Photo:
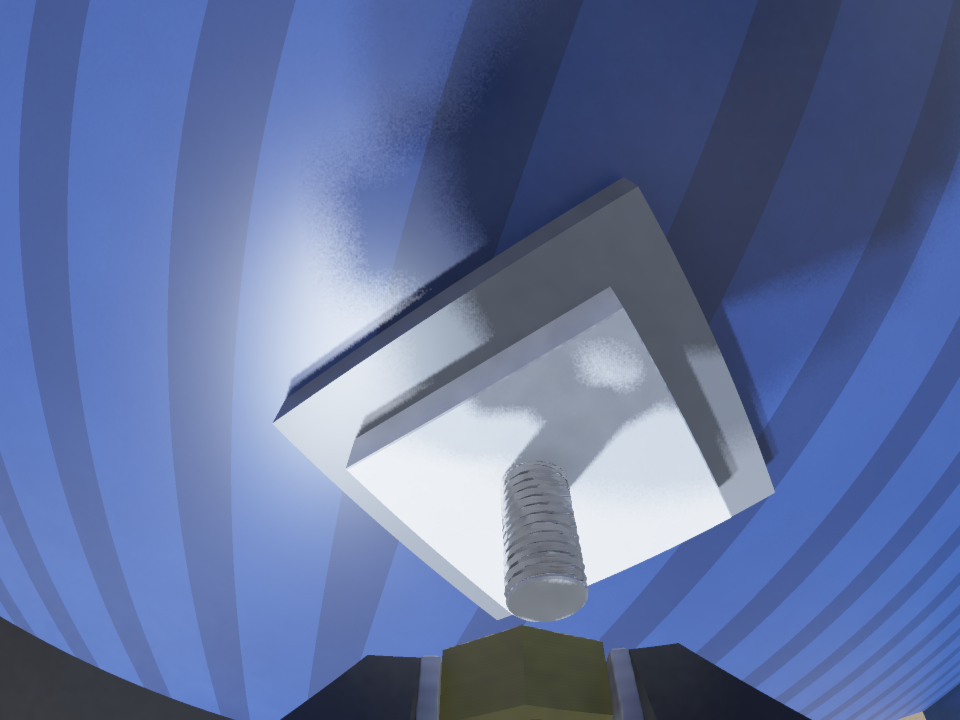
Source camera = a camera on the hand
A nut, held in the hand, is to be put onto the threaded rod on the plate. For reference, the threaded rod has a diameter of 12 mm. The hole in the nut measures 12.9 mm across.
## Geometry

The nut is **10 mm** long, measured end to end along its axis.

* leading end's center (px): [523, 665]
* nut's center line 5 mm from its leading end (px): [524, 700]
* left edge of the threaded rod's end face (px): [506, 605]
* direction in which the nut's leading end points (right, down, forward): [0.02, -0.51, 0.86]
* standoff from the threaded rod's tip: 9.6 mm

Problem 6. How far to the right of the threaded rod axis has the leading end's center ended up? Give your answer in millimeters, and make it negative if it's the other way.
-3.9

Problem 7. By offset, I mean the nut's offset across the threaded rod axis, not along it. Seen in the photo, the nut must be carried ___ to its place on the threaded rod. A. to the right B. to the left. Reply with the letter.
A

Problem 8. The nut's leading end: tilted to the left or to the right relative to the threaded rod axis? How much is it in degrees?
right, 1°

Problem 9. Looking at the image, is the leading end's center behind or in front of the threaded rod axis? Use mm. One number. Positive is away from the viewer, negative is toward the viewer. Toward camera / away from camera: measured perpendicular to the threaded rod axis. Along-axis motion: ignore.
0.5
